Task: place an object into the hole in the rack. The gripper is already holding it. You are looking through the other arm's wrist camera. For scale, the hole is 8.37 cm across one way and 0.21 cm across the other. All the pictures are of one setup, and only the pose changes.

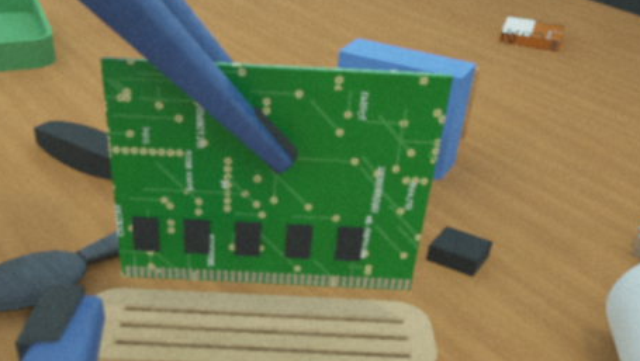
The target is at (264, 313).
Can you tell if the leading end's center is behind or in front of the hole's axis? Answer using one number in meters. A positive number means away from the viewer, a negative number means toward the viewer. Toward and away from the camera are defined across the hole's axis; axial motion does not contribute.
0.0000
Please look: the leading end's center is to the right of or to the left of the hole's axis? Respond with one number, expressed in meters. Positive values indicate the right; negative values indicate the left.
0.0000
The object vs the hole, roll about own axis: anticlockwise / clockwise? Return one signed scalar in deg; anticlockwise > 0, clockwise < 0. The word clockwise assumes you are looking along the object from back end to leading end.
0

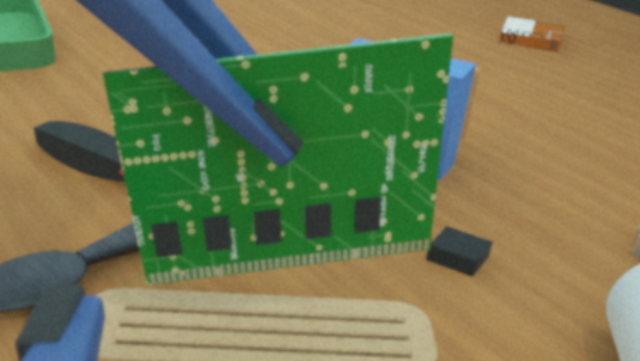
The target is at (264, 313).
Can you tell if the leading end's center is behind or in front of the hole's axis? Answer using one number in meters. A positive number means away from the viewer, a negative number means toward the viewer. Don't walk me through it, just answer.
0.0047
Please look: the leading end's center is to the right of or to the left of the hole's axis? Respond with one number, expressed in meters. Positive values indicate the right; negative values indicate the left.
0.0065
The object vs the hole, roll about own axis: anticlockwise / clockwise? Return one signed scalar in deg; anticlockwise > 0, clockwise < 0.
9

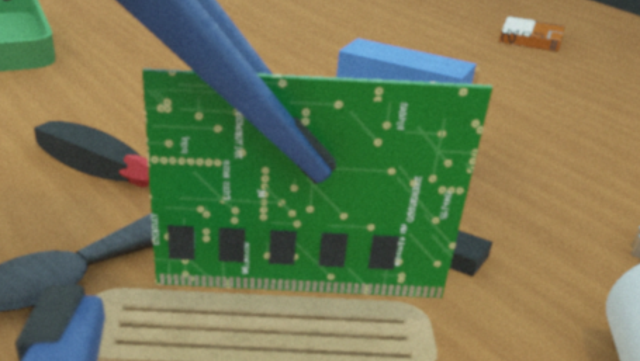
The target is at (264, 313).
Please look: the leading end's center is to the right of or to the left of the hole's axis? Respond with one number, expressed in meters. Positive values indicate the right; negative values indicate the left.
0.0097
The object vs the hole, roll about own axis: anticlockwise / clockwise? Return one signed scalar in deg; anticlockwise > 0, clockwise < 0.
0

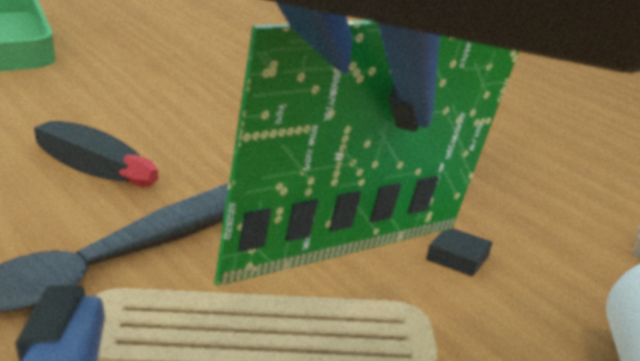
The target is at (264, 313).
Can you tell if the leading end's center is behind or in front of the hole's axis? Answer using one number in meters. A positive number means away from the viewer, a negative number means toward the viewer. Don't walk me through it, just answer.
-0.0014
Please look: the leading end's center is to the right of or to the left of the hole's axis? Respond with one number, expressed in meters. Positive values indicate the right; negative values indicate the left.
0.0215
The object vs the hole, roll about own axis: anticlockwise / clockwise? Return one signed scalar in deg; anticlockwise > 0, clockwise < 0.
35

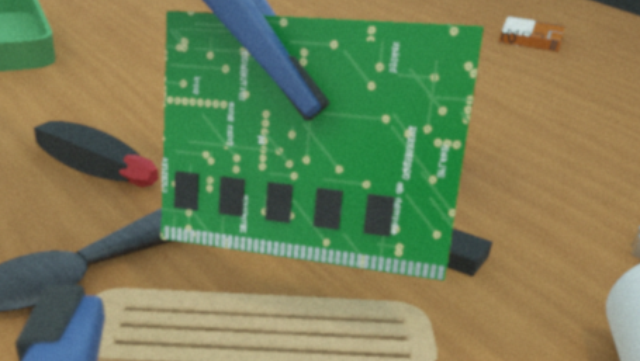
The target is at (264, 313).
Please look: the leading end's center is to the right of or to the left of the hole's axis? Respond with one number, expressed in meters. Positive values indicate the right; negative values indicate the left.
0.0079
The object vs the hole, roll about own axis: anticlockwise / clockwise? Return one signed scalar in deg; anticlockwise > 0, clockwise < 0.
-19

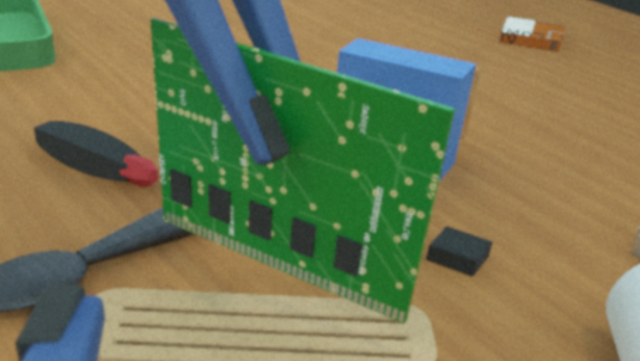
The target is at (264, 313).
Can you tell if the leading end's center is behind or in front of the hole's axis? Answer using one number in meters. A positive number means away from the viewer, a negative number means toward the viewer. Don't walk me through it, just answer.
0.0059
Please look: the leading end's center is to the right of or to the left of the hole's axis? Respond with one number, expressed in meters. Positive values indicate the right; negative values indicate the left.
0.0030
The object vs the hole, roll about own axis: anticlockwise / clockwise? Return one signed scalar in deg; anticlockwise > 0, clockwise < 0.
-31

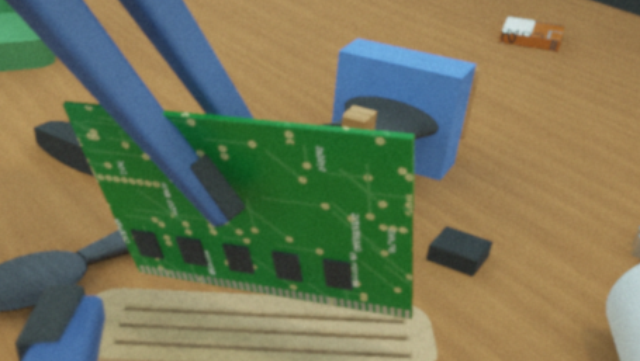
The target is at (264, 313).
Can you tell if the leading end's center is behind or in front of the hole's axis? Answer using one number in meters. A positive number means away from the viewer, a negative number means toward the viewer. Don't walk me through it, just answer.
-0.0030
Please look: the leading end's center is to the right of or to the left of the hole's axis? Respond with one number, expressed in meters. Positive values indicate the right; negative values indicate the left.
0.0008
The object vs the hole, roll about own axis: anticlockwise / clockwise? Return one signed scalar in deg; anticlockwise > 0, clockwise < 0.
-18

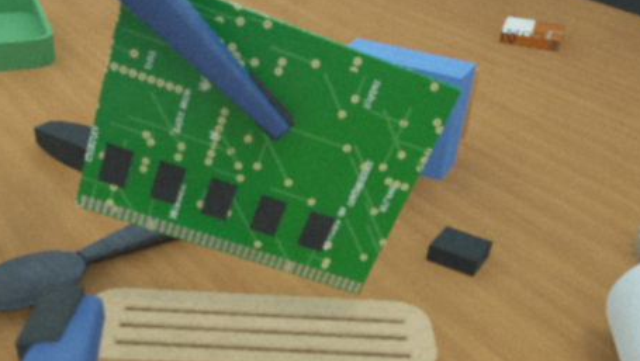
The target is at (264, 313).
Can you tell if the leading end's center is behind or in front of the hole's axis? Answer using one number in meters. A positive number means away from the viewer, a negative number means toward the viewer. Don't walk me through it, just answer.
0.0002
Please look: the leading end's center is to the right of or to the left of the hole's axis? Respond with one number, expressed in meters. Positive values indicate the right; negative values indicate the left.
-0.0129
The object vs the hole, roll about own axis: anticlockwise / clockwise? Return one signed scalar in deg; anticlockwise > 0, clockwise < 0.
0
